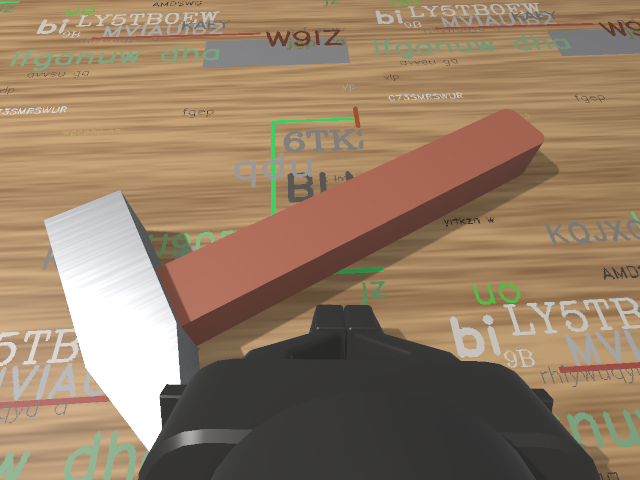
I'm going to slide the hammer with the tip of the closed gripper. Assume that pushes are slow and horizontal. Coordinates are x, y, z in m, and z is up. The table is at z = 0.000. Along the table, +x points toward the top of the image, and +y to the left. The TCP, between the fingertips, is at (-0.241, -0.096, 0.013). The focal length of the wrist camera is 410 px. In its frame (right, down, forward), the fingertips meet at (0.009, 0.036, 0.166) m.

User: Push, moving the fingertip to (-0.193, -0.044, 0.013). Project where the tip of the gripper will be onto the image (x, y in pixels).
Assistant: (226, 230)

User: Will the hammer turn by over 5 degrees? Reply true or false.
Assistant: true
